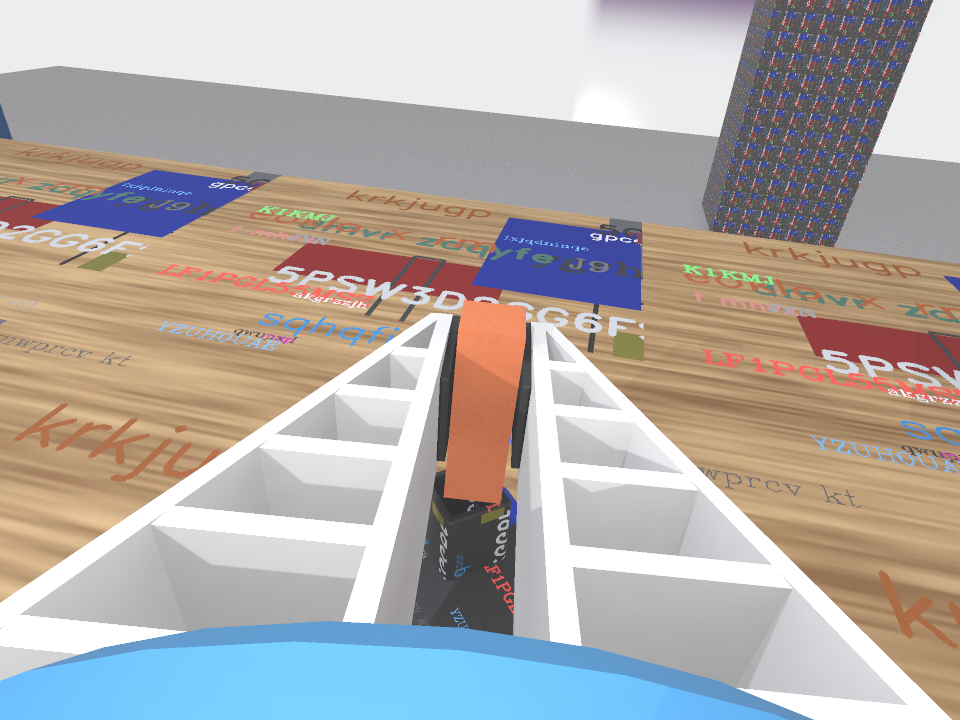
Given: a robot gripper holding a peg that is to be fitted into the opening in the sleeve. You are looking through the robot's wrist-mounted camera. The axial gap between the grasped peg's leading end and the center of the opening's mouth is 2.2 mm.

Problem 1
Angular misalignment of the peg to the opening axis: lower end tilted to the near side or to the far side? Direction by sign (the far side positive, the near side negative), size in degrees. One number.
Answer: -1
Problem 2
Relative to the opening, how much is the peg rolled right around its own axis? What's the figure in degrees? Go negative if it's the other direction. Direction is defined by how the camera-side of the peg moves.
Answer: -31
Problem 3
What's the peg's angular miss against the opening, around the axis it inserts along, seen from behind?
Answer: 31 degrees clockwise
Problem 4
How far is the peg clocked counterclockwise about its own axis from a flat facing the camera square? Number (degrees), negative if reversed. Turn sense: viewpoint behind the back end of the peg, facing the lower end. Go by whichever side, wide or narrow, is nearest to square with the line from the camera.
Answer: 1
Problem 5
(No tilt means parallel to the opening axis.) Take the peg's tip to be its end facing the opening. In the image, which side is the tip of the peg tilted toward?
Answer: Left
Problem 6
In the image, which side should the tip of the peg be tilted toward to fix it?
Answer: Right
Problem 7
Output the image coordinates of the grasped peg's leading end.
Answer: (473, 480)
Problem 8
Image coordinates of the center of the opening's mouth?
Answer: (465, 488)
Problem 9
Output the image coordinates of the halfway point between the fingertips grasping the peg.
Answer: (488, 358)
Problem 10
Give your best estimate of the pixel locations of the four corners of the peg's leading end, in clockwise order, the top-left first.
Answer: (449, 459), (501, 465), (500, 503), (443, 497)
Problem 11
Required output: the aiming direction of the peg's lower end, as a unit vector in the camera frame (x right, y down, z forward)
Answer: [-0.10, 0.85, 0.52]
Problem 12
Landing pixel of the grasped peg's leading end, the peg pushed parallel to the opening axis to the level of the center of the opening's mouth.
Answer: (473, 489)
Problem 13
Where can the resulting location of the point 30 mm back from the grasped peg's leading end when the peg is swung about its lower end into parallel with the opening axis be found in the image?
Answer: (484, 340)
